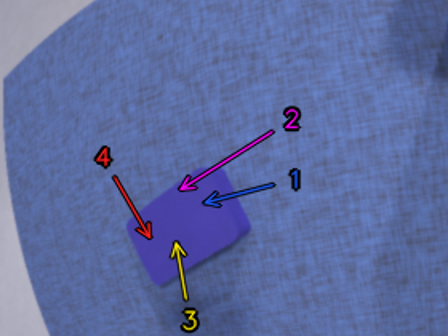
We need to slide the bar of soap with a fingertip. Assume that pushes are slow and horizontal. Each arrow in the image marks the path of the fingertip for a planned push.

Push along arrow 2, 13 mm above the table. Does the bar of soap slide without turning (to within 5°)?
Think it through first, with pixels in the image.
The push goes from (272, 131) to (181, 189).
In the image, it goes mostly left.
The center of mass is at (185, 226).
The push's line passes above the center of mass.
Pushing left, above the center of mass, turns it counterclockwise.
Answer: No.
